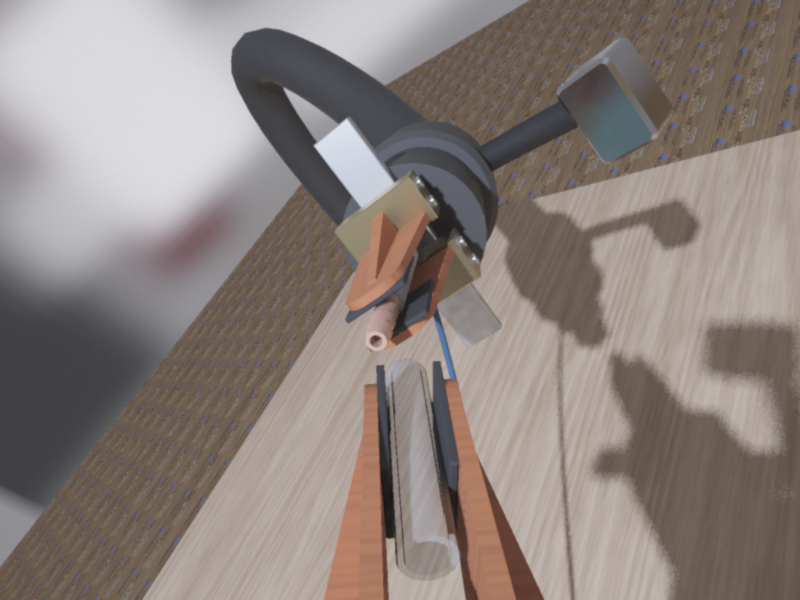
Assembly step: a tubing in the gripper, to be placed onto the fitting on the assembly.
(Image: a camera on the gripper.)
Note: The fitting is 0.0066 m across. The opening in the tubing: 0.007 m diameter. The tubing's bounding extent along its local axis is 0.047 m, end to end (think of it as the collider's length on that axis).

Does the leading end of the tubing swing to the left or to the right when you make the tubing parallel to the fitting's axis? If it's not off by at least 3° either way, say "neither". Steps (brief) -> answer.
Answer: Leading end at x=406, y=376
30 mm back along its center line: x=417, y=472
If it were straight, that would be at x=388, y=464
The difference has a component of 30.5 px to the right
At about 5.81 px/mm, that's 30.5 / 5.81 = 5.2 mm
Its back end leans asin(5.2 / 30) = 10° that way, so its leading end points to the left
Answer: right
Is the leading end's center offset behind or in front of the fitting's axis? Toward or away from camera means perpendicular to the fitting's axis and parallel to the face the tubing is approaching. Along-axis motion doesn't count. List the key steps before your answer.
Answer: Leading end at x=406, y=376, fitting at x=376, y=341
Gap along the axis ≈ 10.2 mm
Pushed straight on, it lands at x=410, y=354
Its miss has a component of 3.9 px away from the viewer
Scale that way ≈ 3.69 px/mm
Offset = 3.9 / 3.69 = 1.1 mm
Answer: behind
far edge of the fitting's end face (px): x=373, y=350
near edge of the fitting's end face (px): x=378, y=332
